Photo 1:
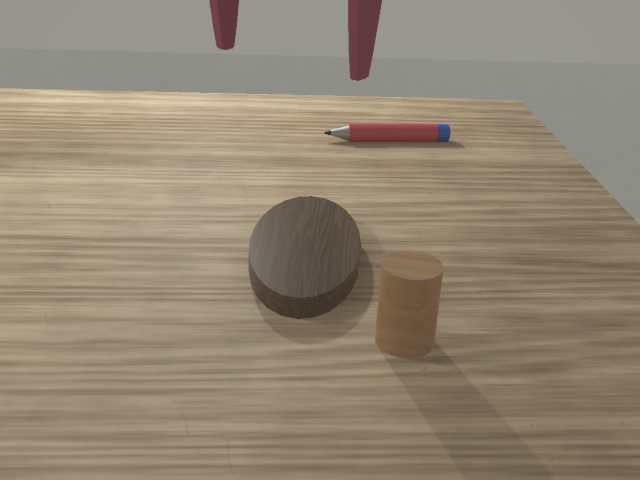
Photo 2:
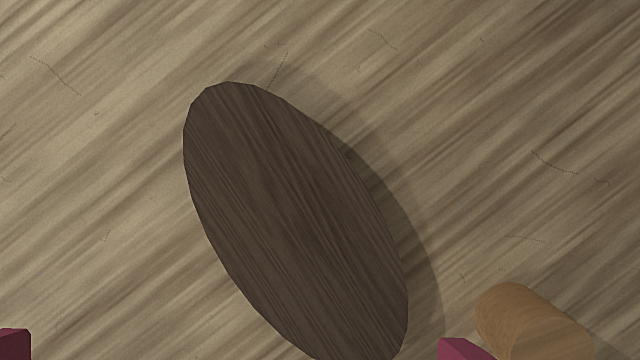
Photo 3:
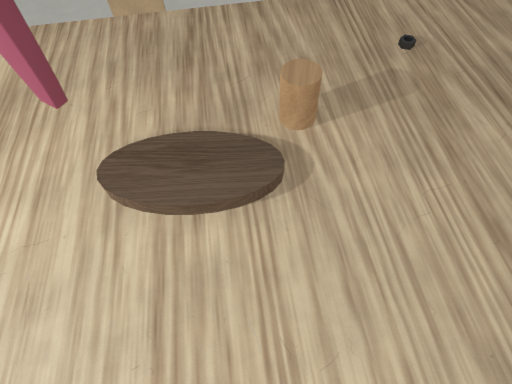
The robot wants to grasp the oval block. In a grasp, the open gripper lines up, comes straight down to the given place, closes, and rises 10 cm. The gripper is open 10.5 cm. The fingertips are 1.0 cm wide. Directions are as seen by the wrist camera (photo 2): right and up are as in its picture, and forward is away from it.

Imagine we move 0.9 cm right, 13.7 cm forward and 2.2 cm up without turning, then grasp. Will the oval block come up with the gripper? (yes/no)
yes

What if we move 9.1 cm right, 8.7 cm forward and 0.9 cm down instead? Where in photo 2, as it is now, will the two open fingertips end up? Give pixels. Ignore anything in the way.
(360, 306) and (611, 311)
